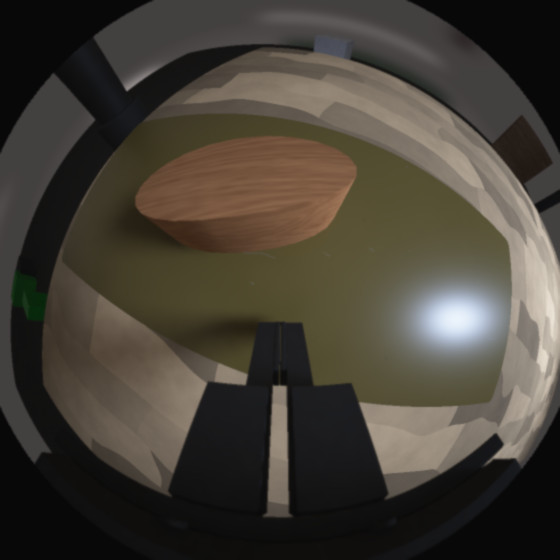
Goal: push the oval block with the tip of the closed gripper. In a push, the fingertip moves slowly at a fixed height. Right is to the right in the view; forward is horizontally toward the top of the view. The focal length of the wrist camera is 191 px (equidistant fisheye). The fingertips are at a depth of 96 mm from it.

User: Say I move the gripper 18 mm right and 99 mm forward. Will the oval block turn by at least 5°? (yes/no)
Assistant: yes

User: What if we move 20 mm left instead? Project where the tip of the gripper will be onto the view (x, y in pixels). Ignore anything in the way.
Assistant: [242, 328]

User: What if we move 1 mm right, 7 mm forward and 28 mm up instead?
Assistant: [283, 317]
